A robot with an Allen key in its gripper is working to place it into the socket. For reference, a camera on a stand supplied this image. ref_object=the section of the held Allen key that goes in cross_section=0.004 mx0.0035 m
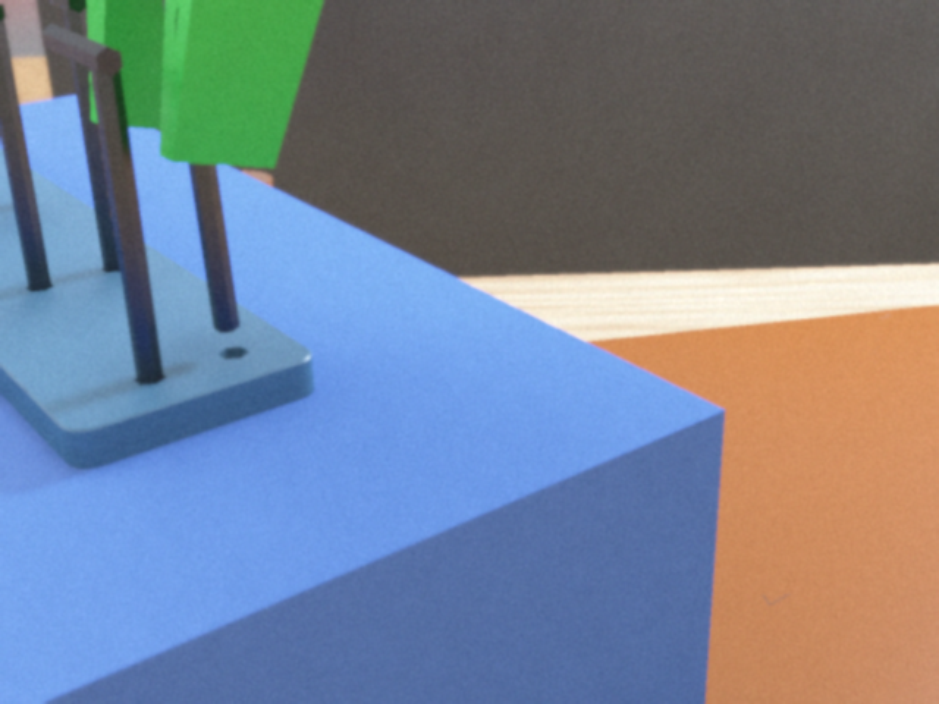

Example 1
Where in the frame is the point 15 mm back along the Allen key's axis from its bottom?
[213, 235]
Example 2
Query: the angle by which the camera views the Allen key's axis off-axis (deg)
67°
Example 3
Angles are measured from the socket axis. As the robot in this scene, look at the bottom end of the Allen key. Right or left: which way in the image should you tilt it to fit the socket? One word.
left
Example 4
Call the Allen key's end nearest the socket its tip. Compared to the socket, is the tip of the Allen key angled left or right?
Right.
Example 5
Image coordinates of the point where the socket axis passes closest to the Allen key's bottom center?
[230, 328]
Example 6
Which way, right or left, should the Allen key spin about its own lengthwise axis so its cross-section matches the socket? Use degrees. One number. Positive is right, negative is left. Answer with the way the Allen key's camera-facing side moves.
0
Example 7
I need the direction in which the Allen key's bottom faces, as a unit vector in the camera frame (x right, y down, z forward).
[0.06, 0.90, 0.43]
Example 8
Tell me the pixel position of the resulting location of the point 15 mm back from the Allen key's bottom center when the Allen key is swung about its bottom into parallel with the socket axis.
[216, 235]
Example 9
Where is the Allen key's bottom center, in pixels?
[227, 328]
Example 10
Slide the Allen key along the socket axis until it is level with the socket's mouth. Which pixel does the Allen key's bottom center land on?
[230, 353]
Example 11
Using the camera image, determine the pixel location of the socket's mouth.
[233, 352]
